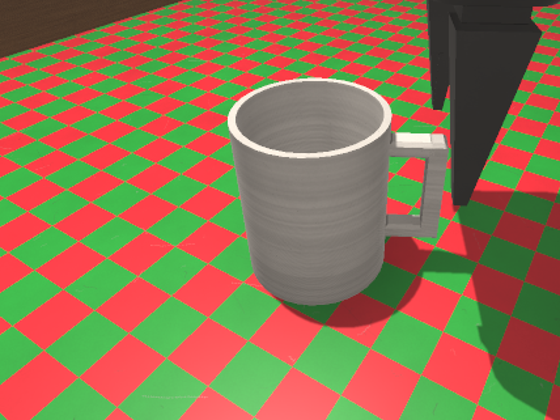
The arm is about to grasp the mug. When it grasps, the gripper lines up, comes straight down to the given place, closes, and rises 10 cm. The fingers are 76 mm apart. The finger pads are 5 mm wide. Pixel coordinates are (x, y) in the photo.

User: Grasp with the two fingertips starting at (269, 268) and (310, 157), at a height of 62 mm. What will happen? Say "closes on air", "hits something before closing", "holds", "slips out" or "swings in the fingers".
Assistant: holds
